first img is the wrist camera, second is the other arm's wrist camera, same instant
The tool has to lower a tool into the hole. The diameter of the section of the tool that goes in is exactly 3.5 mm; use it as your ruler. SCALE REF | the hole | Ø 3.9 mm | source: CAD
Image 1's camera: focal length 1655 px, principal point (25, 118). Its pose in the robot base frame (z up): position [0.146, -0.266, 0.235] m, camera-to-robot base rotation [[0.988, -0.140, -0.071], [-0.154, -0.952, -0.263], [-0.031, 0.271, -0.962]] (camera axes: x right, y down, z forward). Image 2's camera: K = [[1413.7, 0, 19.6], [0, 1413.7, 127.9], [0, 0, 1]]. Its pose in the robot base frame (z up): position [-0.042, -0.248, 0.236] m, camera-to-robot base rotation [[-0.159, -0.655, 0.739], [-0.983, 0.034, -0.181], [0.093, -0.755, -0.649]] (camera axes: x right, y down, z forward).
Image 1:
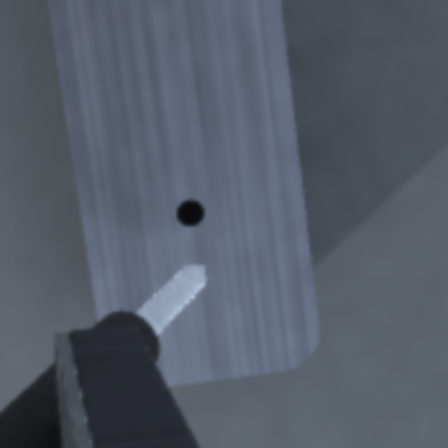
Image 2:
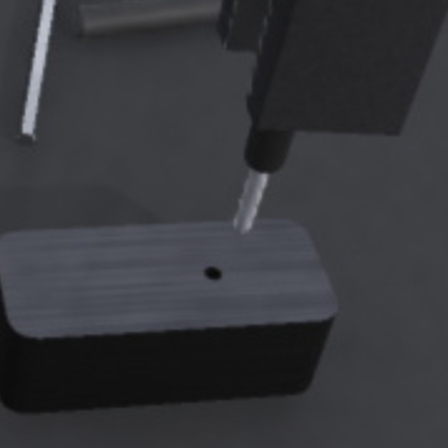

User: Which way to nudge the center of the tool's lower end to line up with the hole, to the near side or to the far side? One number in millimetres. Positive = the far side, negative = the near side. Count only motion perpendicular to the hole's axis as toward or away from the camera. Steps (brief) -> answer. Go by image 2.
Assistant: Image 2: tip at (239, 234), hole at (213, 273)
Image 1: tip at (202, 267), hole at (190, 213)
Let g be the gap along the axis, d the offset away from image 2's camera, and s the offset to the right in image 2
s ≈ 3.1 mm
In image 2 it looks 9.2 mm out along the axis: 0.71 g + 0.7 d - 0.01 s = 9.2
In image 1 it looks 0.2 mm across the axis (right is positive): 0.87 d - 0.49 s = 0.2
Solving: g = 11.1 mm, d = 2.0 mm
Answer: -2.0
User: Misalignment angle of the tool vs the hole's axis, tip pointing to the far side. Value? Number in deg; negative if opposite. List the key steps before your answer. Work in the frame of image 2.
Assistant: Tip at (239, 234)
30 mm back along its center line: (261, 163)
If it were straight, that would be at (269, 123)
The difference has a component of 33.5 px to the near side
At about 3.34 px/mm, that's 33.5 / 3.34 = 10.0 mm
Its tail end leans asin(10.0 / 30) = 19° that way, so its tip points to the far side
Answer: 19
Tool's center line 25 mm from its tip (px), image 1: (147, 323)
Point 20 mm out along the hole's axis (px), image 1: (201, 266)
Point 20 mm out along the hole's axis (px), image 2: (231, 204)
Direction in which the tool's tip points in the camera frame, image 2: [-0.01, 0.50, 0.86]
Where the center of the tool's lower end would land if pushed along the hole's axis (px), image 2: (229, 271)
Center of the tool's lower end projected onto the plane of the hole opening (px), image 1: (196, 238)
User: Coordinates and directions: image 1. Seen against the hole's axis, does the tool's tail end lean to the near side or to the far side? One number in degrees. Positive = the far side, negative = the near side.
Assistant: -9
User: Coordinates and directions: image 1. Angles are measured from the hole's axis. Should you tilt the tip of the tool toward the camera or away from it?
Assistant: toward
